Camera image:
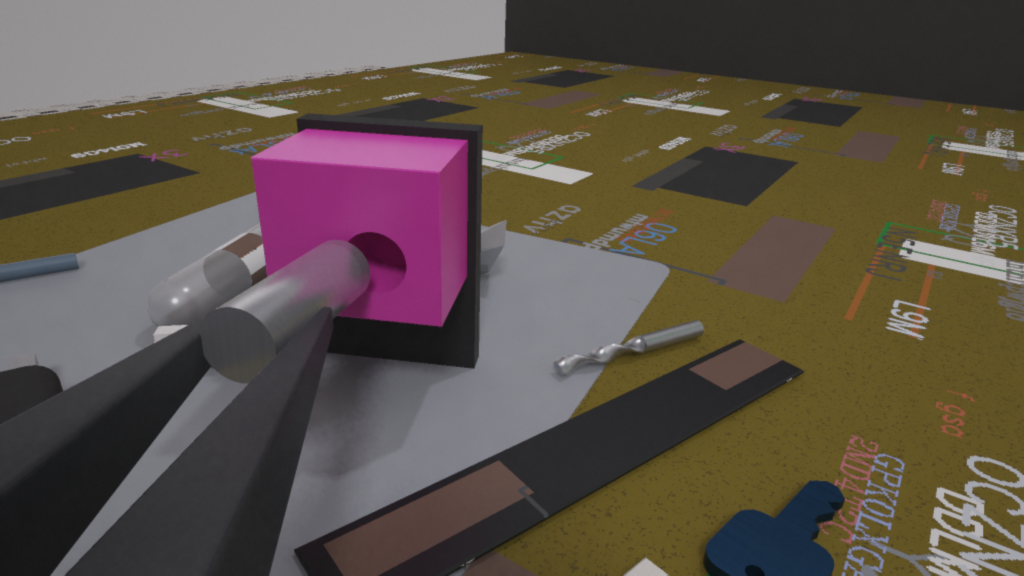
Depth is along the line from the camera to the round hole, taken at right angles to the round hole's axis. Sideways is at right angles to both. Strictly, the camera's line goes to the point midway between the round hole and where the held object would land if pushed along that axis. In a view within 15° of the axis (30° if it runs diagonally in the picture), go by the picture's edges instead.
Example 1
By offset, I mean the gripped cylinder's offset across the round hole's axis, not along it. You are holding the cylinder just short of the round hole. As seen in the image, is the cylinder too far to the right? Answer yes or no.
No
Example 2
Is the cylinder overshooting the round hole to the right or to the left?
left
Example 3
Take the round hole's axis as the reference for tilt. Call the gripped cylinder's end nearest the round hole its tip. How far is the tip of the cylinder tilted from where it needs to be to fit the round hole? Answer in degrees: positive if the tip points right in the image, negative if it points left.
+6°
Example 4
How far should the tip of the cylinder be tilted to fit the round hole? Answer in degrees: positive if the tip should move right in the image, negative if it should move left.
-6°
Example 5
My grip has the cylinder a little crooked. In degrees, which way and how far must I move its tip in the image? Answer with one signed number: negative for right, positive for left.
6°
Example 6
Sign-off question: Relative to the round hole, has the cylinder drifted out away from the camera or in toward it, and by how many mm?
Out away from the camera, 6.1 mm
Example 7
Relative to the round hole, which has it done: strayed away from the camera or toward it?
away
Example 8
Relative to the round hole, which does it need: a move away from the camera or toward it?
toward
